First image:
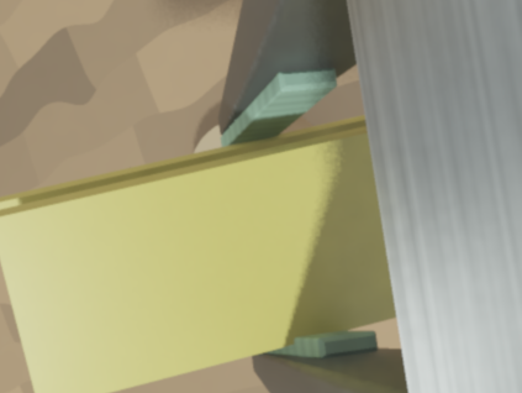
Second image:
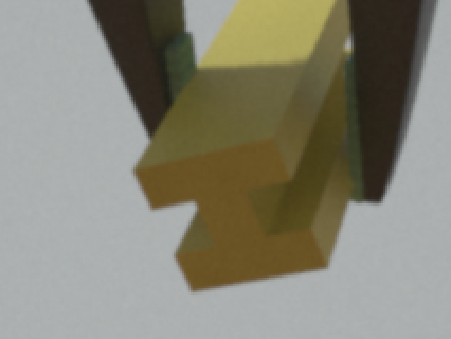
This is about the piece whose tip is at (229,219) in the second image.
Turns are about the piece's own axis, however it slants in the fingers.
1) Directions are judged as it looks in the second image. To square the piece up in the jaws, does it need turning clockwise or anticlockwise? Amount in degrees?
17° clockwise
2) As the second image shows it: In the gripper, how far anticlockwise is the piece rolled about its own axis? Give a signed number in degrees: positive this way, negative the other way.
17
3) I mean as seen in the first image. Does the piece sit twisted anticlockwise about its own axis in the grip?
No
